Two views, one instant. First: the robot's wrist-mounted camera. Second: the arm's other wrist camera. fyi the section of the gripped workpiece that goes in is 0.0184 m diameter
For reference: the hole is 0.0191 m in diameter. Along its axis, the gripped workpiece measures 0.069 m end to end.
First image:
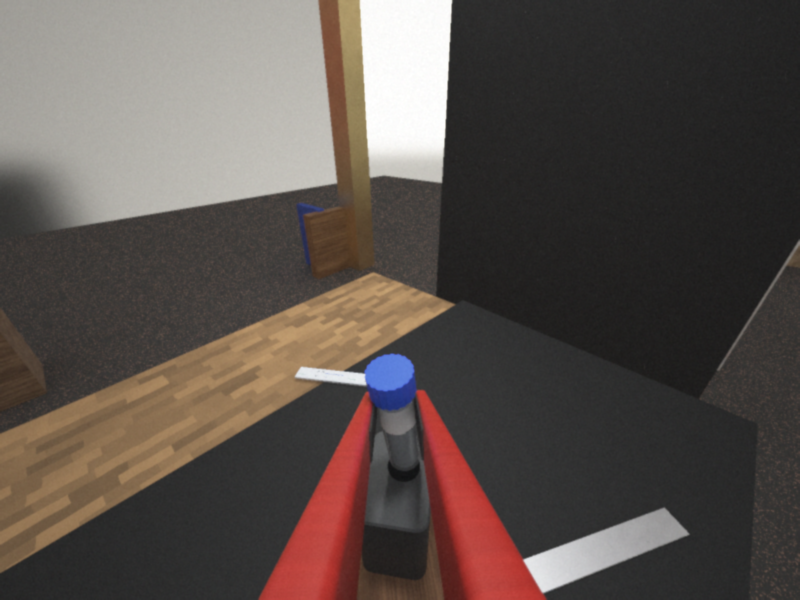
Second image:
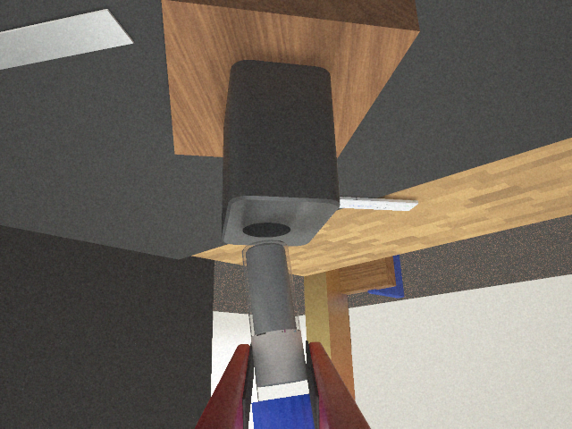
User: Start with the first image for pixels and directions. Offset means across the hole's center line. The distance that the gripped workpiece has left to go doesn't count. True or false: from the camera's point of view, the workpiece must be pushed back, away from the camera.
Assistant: False

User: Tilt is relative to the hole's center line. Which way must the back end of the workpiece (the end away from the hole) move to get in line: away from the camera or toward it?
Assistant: Away from the camera

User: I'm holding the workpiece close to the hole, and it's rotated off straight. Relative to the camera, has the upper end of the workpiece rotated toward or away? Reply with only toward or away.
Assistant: toward

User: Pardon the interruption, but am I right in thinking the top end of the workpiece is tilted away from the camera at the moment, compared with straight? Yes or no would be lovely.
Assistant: No

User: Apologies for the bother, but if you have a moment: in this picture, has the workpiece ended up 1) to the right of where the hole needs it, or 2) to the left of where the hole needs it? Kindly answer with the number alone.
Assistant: 1

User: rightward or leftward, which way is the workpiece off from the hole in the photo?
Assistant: rightward

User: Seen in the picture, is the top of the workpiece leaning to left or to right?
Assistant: left

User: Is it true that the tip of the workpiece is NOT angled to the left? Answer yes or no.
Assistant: yes
